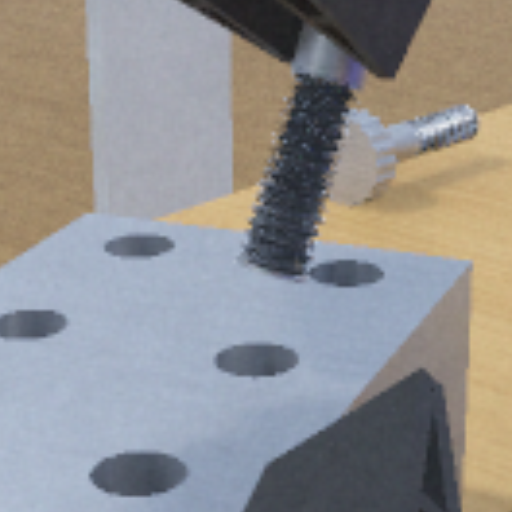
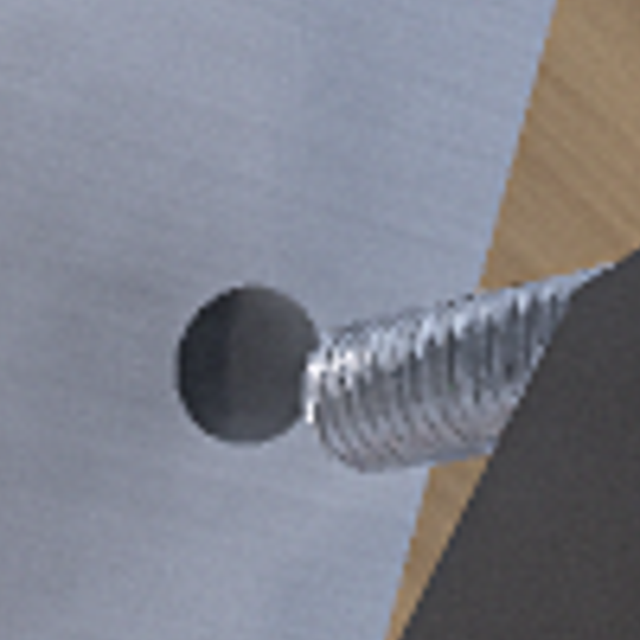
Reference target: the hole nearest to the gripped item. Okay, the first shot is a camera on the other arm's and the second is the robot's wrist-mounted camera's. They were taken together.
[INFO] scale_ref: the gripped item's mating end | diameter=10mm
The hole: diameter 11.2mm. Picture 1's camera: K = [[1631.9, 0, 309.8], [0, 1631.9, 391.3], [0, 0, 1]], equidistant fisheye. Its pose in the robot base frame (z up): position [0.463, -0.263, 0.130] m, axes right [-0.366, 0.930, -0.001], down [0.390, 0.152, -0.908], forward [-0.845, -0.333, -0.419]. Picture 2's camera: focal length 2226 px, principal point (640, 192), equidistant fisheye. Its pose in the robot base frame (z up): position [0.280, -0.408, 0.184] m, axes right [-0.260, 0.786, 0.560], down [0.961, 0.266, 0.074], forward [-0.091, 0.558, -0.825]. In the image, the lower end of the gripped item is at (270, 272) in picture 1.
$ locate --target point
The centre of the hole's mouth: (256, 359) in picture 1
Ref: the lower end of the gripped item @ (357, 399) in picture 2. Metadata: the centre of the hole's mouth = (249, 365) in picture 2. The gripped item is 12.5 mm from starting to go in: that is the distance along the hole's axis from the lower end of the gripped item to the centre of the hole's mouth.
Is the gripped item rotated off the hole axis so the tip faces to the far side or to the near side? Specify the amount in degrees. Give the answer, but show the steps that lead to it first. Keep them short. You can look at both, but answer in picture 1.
If it were straight, the gripped item would be seen about 69° from end-on
It's seen about 83° from end-on
Its back end leans 83 - 69 = 14° to the far side, so its tip points to the near side
Answer: 14 degrees to the near side
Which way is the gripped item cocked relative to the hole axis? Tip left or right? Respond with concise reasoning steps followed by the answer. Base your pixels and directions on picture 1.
Tip at (270, 272)
20 mm back along its center line: (315, 121)
If it were straight, that would be at (269, 120)
The difference has a component of 46.7 px right
At about 8.03 px/mm, that's 46.7 / 8.03 = 5.8 mm
Its back end leans asin(5.8 / 20) = 17° that way, so its tip points left
Answer: left
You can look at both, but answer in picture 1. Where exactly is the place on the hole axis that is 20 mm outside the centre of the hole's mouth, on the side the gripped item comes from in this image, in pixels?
(254, 214)
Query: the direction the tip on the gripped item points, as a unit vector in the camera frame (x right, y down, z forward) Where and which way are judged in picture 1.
[-0.28, 0.94, 0.18]
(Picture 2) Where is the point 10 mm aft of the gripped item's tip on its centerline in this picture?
(464, 378)
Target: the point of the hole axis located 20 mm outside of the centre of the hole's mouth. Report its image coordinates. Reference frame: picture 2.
(383, 412)
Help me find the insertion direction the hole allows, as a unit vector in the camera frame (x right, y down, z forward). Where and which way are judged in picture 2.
[-0.56, -0.07, 0.82]
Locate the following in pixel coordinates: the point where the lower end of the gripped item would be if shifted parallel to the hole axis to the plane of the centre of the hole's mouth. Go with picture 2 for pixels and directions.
(276, 371)
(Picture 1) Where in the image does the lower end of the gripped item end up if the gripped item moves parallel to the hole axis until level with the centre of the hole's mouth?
(271, 361)
